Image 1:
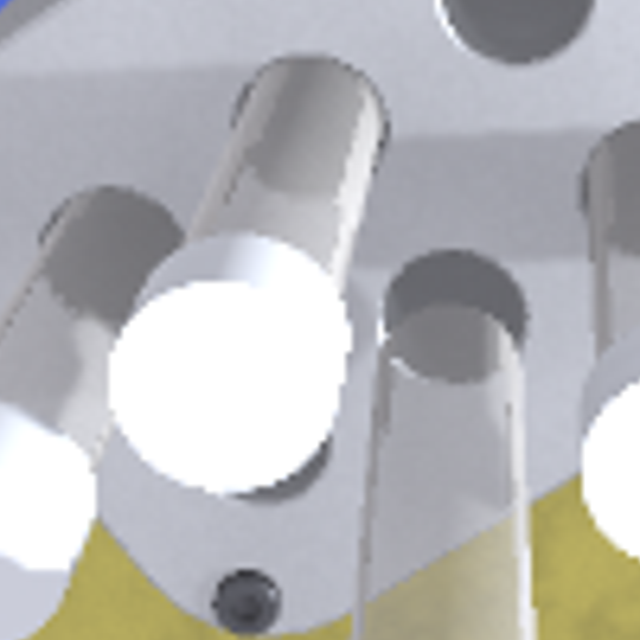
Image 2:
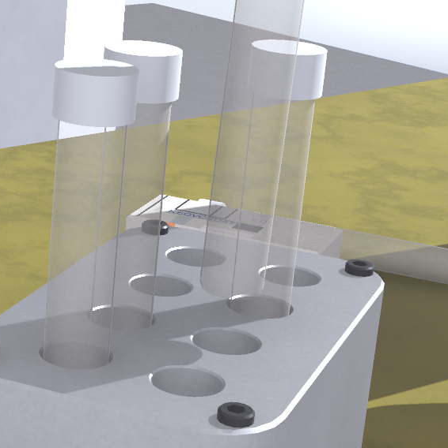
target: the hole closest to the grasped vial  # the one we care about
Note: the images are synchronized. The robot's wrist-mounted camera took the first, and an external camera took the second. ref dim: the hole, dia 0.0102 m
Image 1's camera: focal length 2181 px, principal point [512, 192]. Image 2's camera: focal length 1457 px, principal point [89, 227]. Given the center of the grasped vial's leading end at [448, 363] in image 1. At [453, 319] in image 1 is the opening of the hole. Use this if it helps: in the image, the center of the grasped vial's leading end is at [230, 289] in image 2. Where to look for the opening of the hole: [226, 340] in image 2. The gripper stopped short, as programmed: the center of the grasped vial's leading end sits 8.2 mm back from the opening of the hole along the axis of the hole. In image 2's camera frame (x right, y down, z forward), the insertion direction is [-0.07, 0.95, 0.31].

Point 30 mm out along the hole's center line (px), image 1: [431, 522]
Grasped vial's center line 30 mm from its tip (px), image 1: [443, 590]
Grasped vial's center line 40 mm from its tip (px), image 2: [266, 23]
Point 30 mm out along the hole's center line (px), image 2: [246, 149]
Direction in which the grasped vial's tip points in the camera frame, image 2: [-0.10, 0.95, 0.29]
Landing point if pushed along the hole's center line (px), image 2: [225, 340]
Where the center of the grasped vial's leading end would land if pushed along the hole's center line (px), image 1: [453, 316]

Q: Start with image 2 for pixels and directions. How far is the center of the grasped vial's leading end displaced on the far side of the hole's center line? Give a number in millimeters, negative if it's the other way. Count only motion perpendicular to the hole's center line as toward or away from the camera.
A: 0

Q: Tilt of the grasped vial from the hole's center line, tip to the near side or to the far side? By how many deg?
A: Near side, 1°

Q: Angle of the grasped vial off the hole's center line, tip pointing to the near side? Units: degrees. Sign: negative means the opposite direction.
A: 1

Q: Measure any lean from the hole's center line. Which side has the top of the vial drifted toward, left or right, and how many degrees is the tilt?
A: Right, 2°
